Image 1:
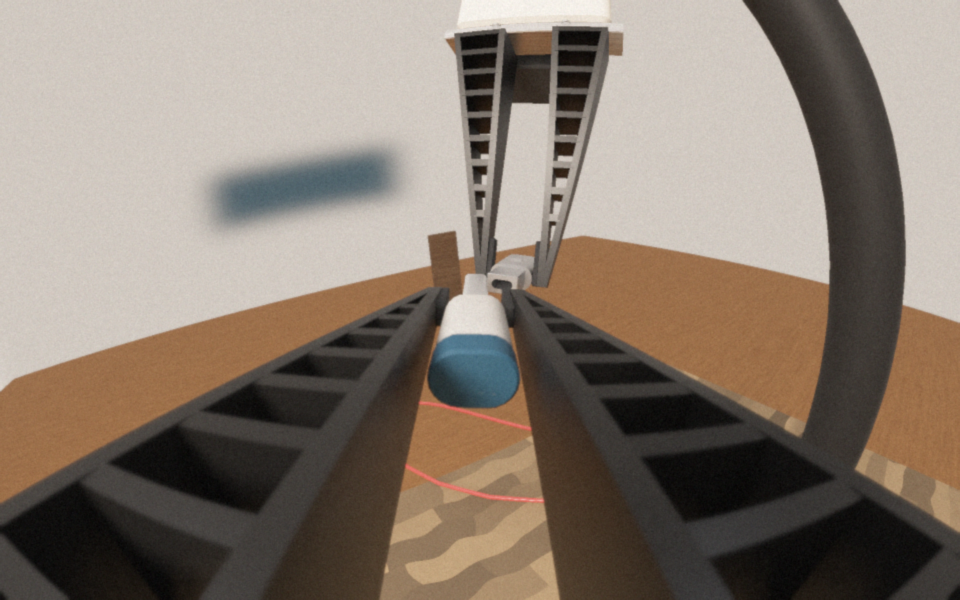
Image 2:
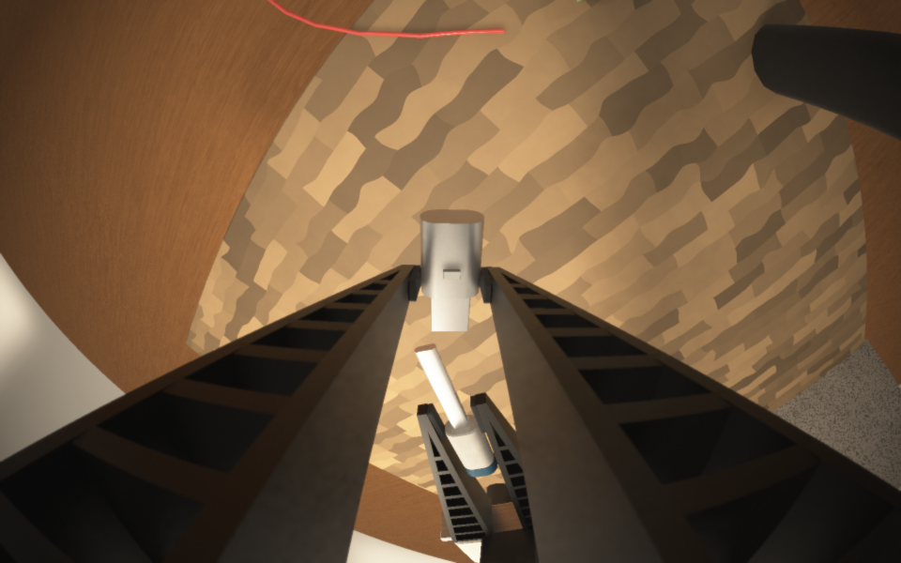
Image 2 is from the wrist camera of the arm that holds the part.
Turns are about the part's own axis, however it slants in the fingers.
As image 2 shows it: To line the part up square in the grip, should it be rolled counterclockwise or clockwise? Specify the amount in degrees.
Clockwise, 3 degrees
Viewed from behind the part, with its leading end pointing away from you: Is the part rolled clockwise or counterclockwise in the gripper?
Counterclockwise
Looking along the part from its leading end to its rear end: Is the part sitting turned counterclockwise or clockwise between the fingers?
Clockwise
